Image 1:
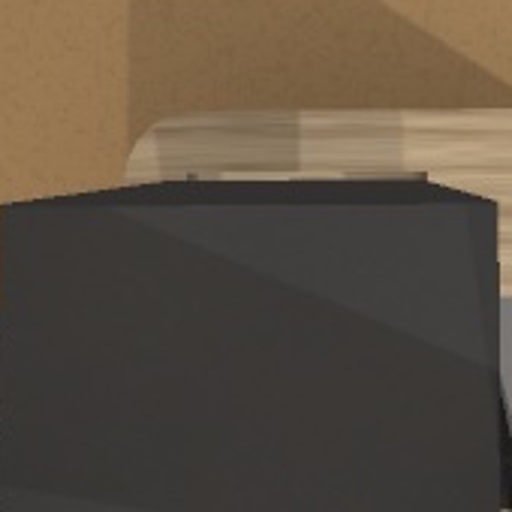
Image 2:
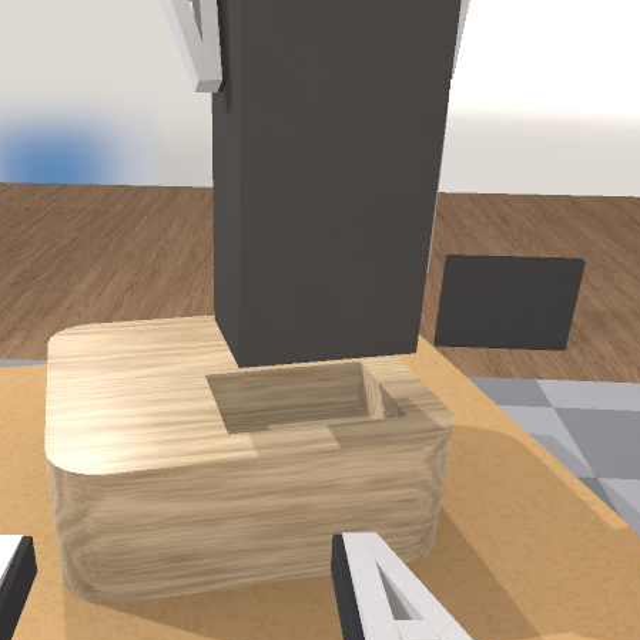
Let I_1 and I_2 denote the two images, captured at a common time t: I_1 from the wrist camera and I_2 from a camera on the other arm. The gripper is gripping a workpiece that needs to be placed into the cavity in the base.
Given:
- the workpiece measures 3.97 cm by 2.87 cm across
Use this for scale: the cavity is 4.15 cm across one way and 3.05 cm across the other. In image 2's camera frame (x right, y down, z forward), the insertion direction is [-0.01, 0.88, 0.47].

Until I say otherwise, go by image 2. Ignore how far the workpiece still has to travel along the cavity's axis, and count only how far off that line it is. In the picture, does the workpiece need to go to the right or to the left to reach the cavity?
It needs to go to the left.
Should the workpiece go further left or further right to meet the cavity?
left
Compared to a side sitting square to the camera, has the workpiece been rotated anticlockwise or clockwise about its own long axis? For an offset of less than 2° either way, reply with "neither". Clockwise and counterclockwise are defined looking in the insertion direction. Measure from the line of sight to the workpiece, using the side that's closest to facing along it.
anticlockwise
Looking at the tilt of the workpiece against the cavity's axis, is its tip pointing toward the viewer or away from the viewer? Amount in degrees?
0°
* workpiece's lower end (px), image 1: [294, 271]
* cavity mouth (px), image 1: [307, 260]
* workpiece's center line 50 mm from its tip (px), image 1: [271, 329]
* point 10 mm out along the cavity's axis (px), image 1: [305, 267]
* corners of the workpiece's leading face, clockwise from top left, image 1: [167, 180], [420, 179], [422, 363], [167, 365]
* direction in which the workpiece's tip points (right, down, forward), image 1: [0.00, 0.02, 1.00]
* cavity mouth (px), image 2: [301, 394]
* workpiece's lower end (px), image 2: [310, 335]
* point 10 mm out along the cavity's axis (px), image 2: [302, 356]
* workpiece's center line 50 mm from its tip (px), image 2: [322, 102]
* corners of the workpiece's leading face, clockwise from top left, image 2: [214, 319], [369, 308], [416, 353], [238, 368]
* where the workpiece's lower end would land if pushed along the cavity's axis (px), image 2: [307, 393]
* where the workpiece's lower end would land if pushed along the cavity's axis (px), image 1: [298, 261]
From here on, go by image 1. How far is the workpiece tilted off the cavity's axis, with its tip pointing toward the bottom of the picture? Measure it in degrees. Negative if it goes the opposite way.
0
